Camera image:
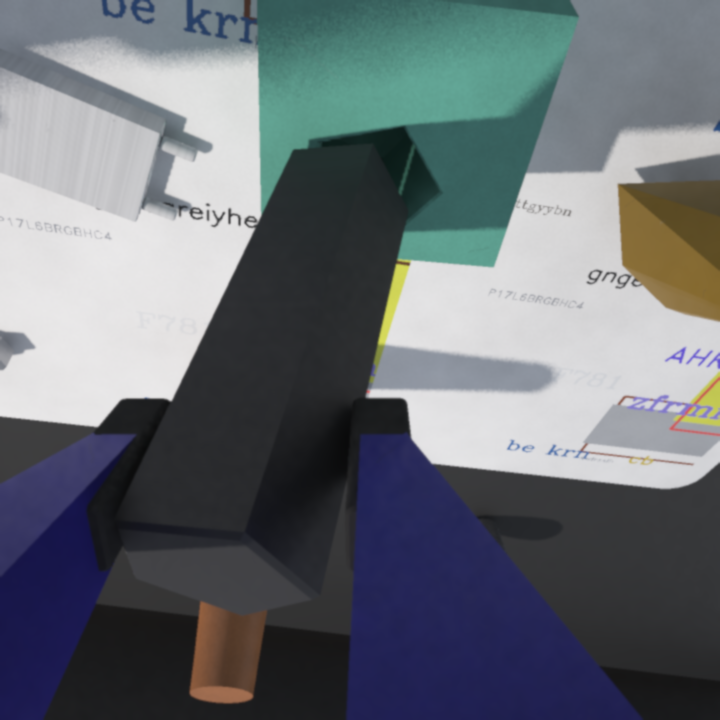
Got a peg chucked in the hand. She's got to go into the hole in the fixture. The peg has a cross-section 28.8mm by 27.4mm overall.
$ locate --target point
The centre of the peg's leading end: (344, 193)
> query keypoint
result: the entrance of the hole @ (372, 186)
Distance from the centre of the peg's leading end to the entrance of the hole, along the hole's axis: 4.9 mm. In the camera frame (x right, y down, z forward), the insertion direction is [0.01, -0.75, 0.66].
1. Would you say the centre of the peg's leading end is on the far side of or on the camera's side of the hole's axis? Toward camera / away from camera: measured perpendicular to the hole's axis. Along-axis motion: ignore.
camera's side
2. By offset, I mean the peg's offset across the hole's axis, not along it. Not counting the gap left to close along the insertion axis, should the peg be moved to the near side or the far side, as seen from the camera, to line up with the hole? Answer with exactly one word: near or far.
far
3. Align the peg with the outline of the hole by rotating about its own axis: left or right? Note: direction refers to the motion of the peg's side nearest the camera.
left
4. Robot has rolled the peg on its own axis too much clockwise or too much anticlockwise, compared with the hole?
clockwise
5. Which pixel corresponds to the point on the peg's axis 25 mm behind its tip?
(319, 264)
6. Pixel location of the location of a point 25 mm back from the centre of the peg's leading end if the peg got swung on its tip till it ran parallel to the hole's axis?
(340, 265)
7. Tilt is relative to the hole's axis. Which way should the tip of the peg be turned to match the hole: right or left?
Left
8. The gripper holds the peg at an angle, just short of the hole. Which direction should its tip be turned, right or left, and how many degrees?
Left, 10.0 degrees
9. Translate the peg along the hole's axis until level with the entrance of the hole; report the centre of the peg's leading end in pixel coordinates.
(344, 181)
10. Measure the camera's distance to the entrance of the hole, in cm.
15.4 cm
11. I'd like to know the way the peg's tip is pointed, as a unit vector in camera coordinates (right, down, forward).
[0.18, -0.74, 0.65]
